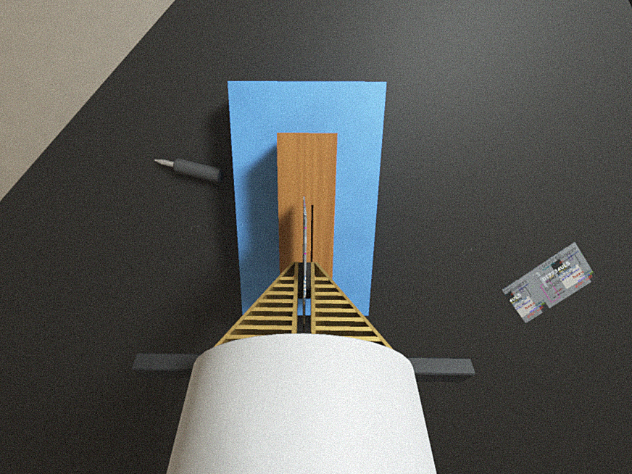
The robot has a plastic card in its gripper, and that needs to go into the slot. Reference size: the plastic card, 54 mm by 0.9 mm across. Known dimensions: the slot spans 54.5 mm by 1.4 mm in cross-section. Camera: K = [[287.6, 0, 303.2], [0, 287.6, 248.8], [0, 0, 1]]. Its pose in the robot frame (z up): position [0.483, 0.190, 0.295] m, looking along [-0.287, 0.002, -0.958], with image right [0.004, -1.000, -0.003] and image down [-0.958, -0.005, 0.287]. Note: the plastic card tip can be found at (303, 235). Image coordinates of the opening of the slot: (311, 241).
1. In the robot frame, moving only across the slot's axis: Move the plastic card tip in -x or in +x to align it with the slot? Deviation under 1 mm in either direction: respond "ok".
-x
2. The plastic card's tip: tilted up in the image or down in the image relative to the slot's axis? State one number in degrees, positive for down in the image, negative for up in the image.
0.5
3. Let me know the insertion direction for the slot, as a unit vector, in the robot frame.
[0.00, 0.00, -1.00]
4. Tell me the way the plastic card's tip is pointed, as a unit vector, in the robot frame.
[-0.01, 0.01, -1.00]
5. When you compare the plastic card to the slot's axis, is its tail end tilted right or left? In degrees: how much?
right, 0.5 degrees
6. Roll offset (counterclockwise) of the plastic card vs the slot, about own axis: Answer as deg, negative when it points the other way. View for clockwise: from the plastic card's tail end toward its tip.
-0.4
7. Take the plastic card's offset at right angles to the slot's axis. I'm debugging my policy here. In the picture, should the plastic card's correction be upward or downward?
Downward
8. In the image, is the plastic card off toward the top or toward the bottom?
Top
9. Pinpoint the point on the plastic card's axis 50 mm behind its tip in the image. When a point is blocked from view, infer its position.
(304, 257)
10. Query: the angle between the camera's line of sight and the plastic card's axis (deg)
13.4 degrees
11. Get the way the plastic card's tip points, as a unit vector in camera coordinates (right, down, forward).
[-0.01, -0.28, 0.96]
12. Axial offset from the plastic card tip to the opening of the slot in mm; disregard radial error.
Can't tell exactly from this far: probably 3 to 26 mm. A closer look would help.
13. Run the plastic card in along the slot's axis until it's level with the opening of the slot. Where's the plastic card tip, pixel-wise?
(303, 231)
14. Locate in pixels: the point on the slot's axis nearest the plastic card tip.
(312, 245)
